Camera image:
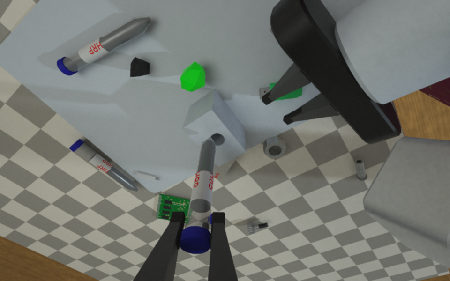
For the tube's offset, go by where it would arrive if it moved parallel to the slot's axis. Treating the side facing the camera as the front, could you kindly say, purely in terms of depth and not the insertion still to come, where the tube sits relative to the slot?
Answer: In front of it
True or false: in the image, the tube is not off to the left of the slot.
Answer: False
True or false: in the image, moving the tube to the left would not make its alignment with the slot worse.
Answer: False
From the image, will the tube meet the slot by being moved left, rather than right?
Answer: No
